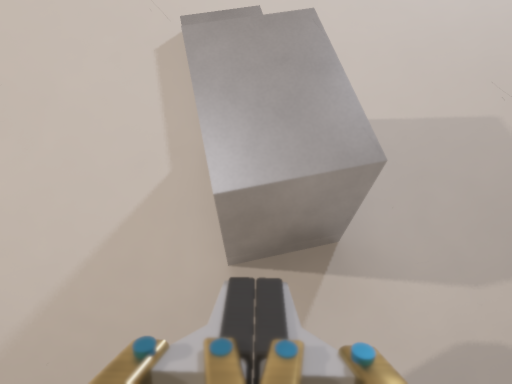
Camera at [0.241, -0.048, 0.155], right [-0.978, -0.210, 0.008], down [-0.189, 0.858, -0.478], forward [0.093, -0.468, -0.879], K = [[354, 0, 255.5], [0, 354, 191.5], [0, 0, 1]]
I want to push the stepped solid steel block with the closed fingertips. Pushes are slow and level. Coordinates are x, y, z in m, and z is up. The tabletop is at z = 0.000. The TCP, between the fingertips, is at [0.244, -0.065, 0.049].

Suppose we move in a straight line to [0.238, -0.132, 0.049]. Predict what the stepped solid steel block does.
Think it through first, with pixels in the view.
The push goes from [254, 315] to [307, 136].
In the view, it goes mostly up.
The center of mass is at [260, 128]. Projected to the push's height, it's at [261, 96].
The push's line passes right of the center of mass.
Pushing up, right of the center of mass, turns it counterclockwise.
Answer: It slides, and turns counterclockwise by about 10° (seen from above).

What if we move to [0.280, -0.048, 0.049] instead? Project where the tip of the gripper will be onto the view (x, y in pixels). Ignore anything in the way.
[110, 349]

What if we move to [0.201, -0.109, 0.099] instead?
[499, 107]
